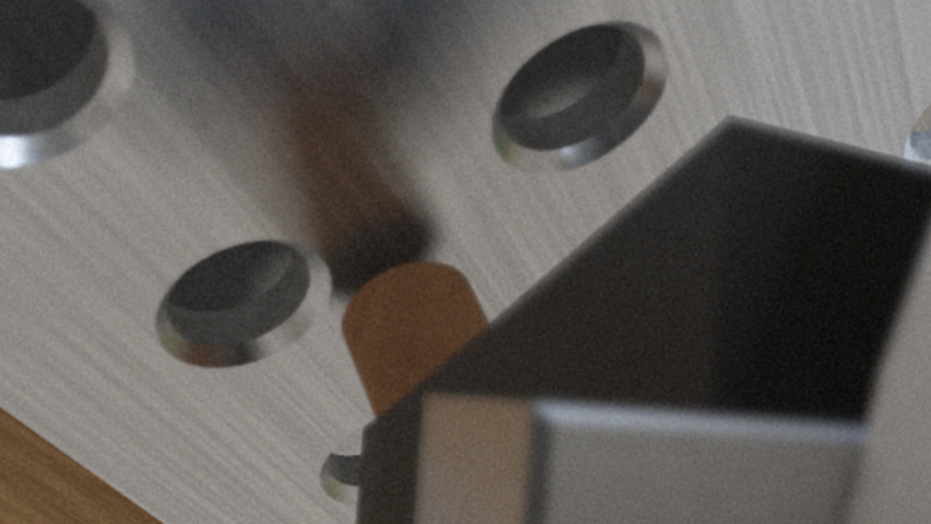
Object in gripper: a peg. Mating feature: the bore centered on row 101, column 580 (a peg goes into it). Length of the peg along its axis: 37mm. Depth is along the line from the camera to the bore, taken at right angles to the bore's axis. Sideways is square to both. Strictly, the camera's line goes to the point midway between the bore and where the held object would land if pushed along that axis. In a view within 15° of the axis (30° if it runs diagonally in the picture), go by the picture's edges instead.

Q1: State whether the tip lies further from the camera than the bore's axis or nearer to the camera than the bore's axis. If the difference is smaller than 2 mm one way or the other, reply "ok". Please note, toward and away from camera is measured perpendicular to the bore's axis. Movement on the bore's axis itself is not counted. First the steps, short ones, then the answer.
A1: Tip at [404, 305], bore at [580, 101]
Gap along the axis ≈ 3.0 mm
Pushed straight in, it lands at [393, 283]
Its miss has a component of 62.3 px further from the camera
Scale that way ≈ 6.78 px/mm
Offset = 62.3 / 6.78 = 9.2 mm
Answer: Further

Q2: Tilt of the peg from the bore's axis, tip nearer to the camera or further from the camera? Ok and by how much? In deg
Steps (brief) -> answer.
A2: If it were straight, the peg would be seen about 53° from end-on
It's seen about 50° from end-on
Its back end leans 53 - 50 = 3° nearer to the camera, so its tip points further from the camera
Answer: 3° further

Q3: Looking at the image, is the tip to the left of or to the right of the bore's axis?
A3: Left

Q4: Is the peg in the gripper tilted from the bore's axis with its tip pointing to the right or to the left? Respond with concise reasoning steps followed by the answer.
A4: Tip at [404, 305]
10 mm back along its center line: [438, 382]
If it were straight, that would be at [443, 383]
The difference has a component of 3.5 px to the left
At about 10.92 px/mm, that's 3.5 / 10.92 = 0.3 mm
Its back end leans asin(0.3 / 10) = 2° that way, so its tip points to the right
Answer: Right

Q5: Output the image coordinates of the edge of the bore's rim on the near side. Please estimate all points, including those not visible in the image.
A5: [558, 51]

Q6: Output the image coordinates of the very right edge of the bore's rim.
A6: [650, 59]

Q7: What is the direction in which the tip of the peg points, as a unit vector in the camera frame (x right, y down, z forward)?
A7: [-0.27, -0.72, 0.64]

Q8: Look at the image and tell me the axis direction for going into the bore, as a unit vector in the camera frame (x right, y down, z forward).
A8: [-0.32, -0.73, 0.60]

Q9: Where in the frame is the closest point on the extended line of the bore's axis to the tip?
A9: [594, 122]
